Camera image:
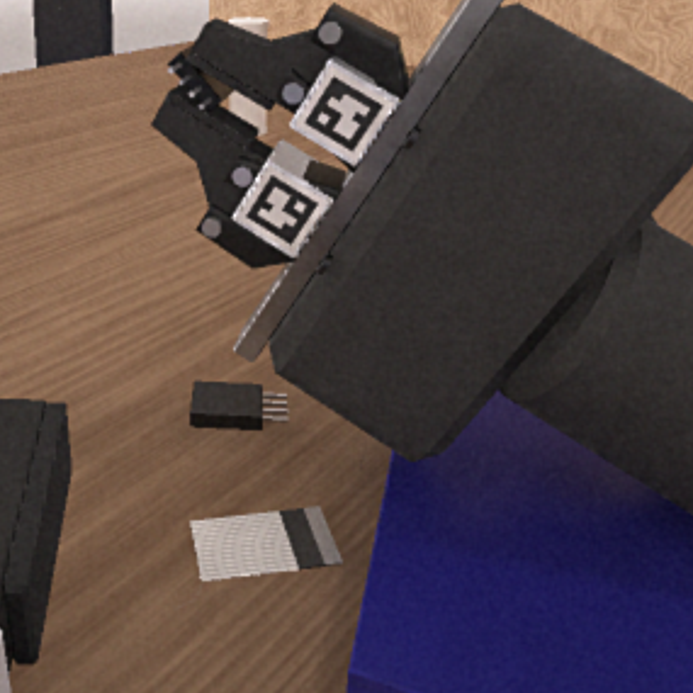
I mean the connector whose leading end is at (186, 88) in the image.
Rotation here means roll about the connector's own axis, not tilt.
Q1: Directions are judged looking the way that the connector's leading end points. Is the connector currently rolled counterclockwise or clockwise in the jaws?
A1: counterclockwise
